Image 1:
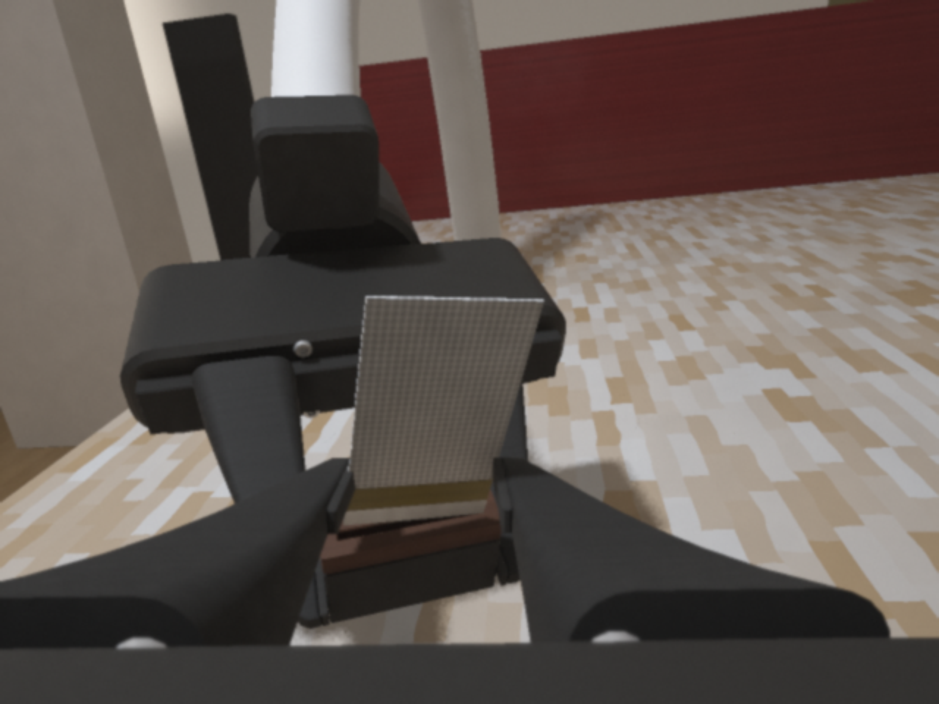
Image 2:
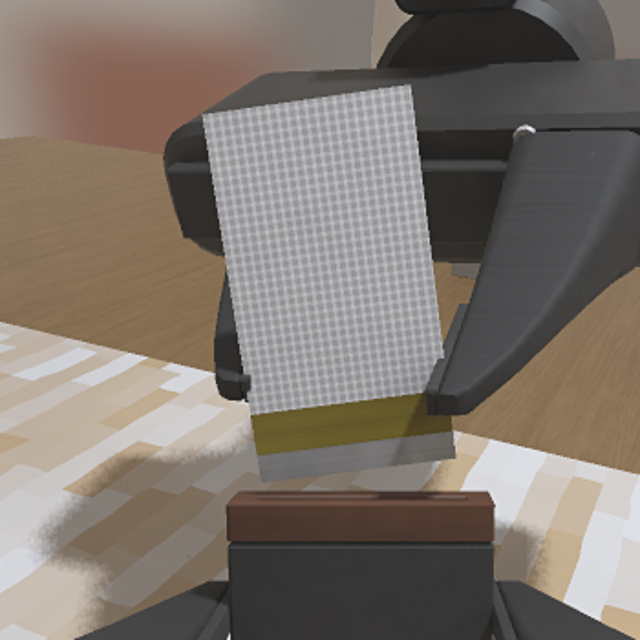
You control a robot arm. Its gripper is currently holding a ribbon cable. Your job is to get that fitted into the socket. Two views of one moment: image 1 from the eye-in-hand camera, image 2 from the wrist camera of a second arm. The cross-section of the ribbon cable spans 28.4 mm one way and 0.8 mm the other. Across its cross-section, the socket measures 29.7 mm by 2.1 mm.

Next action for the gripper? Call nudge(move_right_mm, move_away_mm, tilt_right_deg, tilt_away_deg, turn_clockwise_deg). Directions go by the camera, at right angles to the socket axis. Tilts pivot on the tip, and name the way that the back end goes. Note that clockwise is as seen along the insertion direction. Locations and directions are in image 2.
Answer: nudge(0.5, -2.0, 7, 0, -1)

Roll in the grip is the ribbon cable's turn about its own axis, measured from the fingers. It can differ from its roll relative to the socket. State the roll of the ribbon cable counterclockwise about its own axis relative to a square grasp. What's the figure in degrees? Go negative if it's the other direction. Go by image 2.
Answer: 14

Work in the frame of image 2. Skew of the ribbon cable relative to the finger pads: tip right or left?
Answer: Right
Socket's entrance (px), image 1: (410, 521)
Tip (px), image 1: (415, 517)
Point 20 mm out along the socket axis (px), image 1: (410, 453)
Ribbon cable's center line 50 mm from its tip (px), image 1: (457, 305)
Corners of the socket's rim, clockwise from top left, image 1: (336, 531), (478, 504), (481, 512), (338, 540)
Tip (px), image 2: (358, 470)
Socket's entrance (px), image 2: (361, 498)
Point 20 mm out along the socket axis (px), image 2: (360, 357)
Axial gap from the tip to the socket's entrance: 3.7 mm
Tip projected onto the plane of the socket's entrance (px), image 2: (358, 494)
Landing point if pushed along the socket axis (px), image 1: (415, 529)

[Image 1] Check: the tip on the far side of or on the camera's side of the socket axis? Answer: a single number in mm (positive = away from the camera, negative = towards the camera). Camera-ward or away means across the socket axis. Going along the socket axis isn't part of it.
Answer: -1.8

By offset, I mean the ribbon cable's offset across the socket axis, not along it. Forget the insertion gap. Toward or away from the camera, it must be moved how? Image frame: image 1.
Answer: Away from the camera

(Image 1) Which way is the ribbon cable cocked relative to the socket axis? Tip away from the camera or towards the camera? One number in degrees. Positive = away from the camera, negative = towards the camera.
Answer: -1
